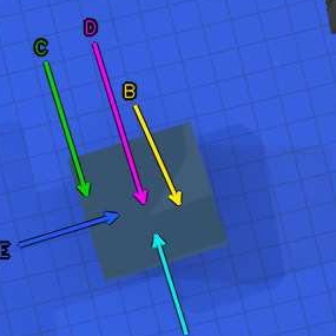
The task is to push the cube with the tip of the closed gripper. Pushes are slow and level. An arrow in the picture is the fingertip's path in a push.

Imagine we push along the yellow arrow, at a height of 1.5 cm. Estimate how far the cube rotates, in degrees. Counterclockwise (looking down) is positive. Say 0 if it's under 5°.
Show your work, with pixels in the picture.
The push goes from (135, 106) to (178, 203).
In the picture, it goes mostly down.
The center of mass is at (145, 205).
The push's line passes right of the center of mass.
Pushing down, right of the center of mass, turns it clockwise.
Answer: -28
